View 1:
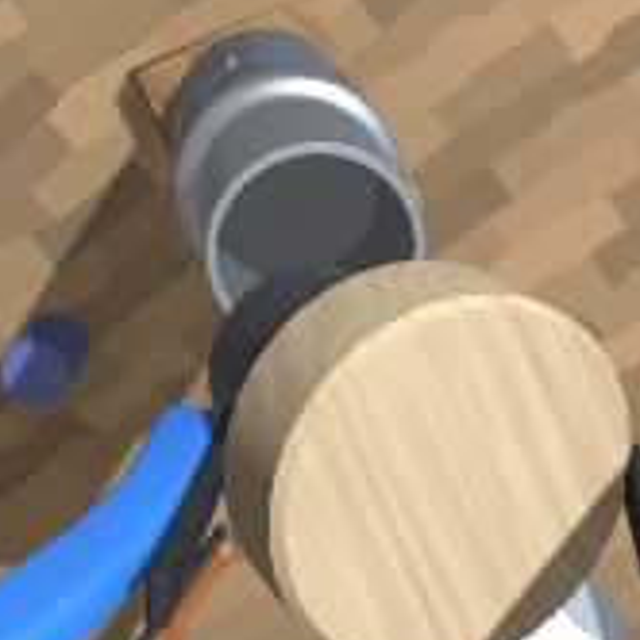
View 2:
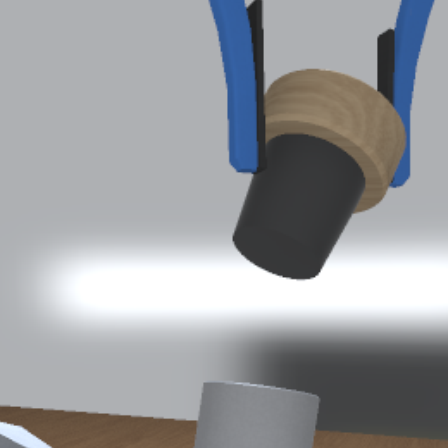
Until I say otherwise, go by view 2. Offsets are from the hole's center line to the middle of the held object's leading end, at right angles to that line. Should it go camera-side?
No.

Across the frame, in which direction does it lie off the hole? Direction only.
left

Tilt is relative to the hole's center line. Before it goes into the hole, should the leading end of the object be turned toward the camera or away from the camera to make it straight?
away

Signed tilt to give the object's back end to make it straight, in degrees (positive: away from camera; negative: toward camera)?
-10°

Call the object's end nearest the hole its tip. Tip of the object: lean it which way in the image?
Right

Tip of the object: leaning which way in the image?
Left

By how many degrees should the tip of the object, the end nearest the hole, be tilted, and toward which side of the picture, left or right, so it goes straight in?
15° to the right
